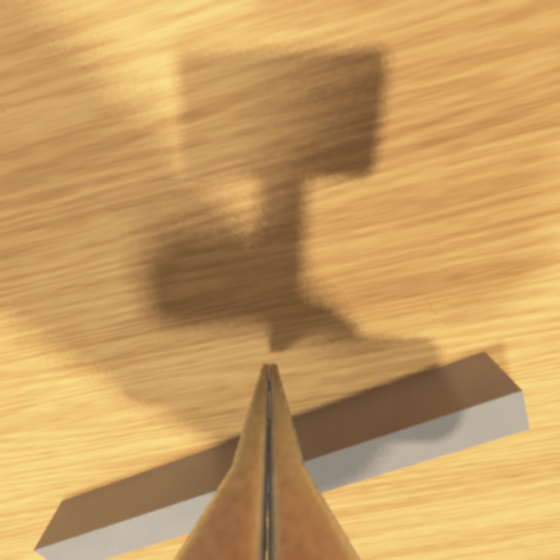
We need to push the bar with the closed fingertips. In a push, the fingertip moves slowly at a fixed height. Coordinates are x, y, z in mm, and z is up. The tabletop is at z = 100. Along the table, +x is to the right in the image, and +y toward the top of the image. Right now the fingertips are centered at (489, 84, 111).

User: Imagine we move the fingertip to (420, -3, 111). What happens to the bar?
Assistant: It slides, and turns counterclockwise by about 5° (seen from above).

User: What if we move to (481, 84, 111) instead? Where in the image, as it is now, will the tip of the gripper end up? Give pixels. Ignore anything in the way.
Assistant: (246, 370)
